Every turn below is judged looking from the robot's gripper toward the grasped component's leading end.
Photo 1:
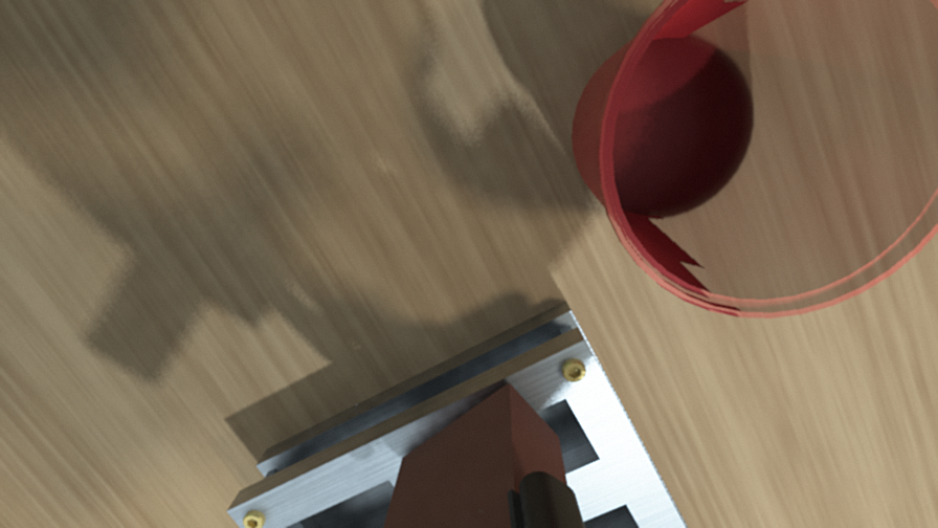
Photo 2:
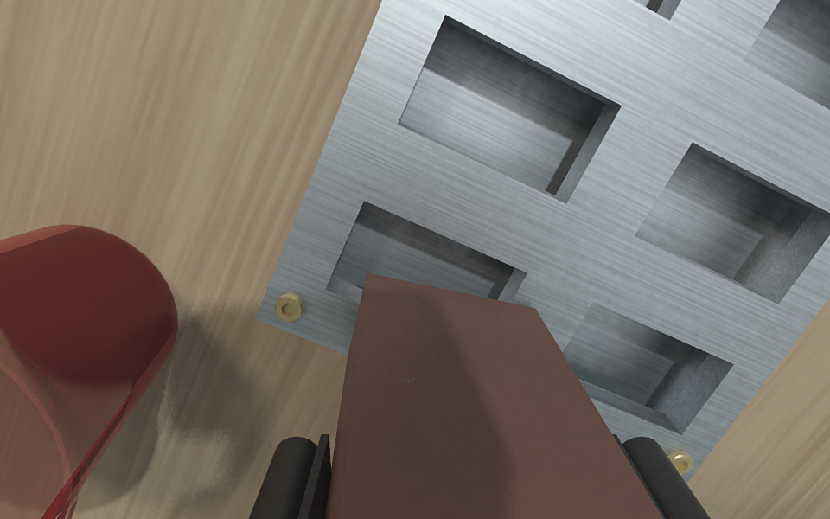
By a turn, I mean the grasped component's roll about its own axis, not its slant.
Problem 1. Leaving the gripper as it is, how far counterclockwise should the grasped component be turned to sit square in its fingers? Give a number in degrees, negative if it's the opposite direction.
+13.9
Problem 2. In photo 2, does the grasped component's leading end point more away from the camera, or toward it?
away
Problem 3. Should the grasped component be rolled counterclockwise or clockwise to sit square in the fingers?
counterclockwise
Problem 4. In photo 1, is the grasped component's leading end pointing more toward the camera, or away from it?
away
